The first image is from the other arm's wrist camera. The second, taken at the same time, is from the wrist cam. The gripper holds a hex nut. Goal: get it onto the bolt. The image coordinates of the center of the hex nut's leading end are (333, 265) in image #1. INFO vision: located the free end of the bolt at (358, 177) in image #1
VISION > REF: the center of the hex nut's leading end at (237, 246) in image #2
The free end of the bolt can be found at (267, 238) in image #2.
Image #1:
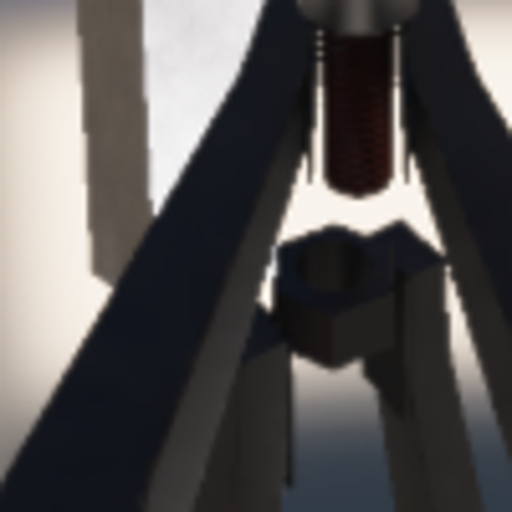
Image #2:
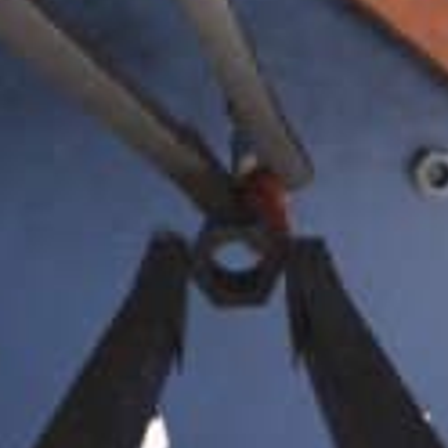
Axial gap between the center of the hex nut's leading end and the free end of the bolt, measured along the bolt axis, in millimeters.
10.8 mm
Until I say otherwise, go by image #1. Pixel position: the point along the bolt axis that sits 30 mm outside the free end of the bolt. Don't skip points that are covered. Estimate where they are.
(358, 328)
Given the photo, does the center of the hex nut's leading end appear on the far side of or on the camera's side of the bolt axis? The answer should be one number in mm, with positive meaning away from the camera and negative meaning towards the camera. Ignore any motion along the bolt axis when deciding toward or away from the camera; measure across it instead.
-7.3
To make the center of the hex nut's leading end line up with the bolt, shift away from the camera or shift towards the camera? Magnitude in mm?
7.3 mm away
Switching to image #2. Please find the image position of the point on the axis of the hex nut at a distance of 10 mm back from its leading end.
(236, 268)
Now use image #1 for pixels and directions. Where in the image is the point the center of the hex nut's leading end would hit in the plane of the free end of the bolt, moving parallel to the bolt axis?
(333, 207)
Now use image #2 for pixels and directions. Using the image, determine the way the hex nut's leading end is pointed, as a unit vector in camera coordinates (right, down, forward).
[-0.01, -0.24, 0.97]
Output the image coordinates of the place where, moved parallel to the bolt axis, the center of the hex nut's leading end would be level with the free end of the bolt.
(237, 224)
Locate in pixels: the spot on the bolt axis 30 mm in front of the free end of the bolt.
(273, 308)
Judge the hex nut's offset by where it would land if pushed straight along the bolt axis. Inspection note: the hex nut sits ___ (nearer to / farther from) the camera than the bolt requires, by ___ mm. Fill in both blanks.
Nearer to, 4.2 mm
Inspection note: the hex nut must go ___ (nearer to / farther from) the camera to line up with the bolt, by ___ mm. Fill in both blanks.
Farther from, 4.2 mm
